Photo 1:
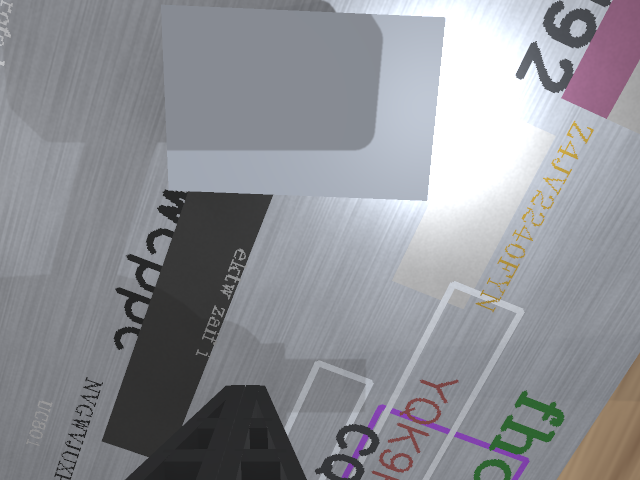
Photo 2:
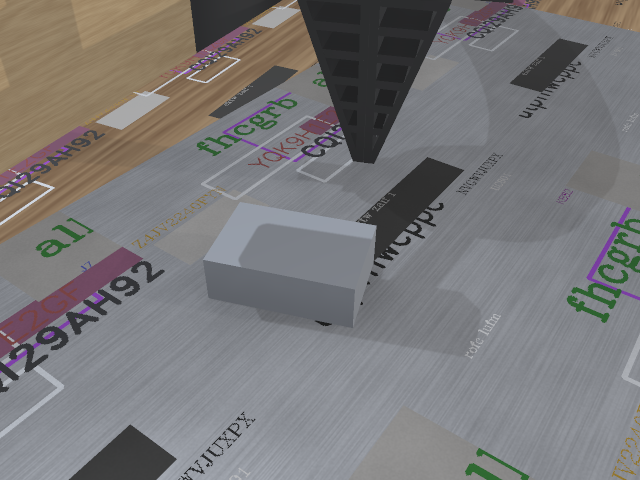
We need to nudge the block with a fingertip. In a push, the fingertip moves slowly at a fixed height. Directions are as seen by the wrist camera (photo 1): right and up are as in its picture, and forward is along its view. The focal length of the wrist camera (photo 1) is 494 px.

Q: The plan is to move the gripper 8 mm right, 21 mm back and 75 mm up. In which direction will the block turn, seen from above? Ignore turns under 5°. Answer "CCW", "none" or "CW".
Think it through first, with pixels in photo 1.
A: The push goes from [246, 405] to [272, 69].
In photo 1, it goes mostly up.
The center of mass is at [302, 107].
The push's line passes left of the center of mass.
Pushing up, left of the center of mass, turns it clockwise.
Answer: CW

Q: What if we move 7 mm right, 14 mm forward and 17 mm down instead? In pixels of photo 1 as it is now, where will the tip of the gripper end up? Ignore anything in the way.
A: [281, 449]
